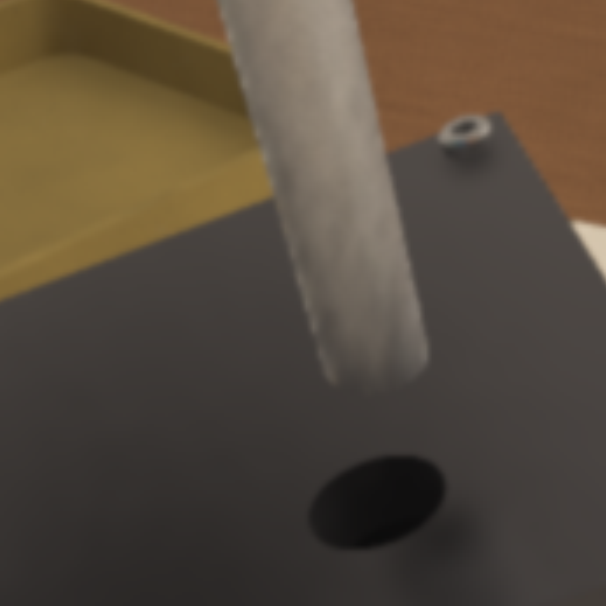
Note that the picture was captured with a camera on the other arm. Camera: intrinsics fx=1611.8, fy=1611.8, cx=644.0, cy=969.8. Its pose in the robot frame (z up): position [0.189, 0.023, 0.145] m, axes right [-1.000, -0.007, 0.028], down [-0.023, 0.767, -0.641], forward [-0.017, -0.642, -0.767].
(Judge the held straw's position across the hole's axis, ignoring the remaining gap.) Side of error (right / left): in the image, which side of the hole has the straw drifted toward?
Right
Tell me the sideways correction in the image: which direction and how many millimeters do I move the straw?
Left, 4.9 mm
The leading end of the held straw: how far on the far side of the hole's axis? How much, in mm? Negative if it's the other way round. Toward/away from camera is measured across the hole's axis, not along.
6.1
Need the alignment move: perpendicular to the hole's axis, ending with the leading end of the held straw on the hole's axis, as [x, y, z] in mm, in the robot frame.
[2.5, 7.3, -1.2]
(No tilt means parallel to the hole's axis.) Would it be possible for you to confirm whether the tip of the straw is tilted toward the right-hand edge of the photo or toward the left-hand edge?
It is tilted toward the left-hand edge.
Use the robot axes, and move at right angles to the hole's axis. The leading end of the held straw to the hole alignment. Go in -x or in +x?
+x
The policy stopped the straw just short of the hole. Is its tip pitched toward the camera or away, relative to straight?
Its tip is pitched away from the camera.
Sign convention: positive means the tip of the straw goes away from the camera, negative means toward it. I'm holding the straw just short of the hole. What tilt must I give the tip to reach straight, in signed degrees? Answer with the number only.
-8
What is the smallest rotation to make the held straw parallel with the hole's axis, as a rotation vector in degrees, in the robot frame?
[6, 8, -2]
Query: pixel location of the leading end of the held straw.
x=375, y=358
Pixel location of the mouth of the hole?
x=376, y=501
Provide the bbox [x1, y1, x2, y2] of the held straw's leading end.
[323, 322, 427, 394]
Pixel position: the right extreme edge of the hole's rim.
x=444, y=475
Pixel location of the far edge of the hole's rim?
x=361, y=462
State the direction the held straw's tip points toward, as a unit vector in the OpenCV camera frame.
[0.06, 0.49, 0.87]
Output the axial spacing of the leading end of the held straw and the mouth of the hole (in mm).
10.1 mm
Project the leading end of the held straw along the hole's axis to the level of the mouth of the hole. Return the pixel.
x=410, y=448
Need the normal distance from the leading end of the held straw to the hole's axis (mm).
7.8 mm
